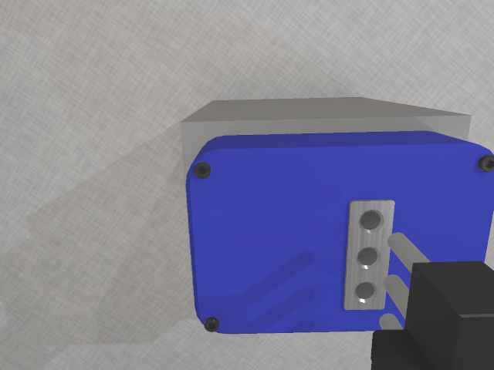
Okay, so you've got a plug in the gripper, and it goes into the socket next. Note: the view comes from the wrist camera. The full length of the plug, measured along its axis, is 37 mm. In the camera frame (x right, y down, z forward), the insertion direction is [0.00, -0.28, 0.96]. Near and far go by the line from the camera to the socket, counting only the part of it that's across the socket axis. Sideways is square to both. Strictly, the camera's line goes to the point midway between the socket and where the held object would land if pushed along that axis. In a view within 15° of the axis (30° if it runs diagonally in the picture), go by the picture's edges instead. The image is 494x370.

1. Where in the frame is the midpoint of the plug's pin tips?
x=392, y=282
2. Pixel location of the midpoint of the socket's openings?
x=368, y=257
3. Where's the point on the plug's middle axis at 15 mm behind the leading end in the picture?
x=418, y=320
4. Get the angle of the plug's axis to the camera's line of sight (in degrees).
39
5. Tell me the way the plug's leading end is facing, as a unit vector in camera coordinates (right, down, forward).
[-0.01, -0.31, 0.95]
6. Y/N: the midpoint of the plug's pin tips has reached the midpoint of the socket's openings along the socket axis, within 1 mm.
no
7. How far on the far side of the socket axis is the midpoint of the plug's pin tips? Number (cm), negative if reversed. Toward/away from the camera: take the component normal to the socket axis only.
-0.1
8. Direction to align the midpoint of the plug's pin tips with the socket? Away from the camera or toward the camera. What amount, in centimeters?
0.1 cm away
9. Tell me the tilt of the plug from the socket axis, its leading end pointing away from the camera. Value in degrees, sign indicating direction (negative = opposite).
-1
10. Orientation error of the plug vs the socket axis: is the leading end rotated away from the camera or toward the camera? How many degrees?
1 degree toward
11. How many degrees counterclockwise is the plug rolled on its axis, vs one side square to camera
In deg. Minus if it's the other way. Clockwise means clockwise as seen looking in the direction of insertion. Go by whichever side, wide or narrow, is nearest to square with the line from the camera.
-35
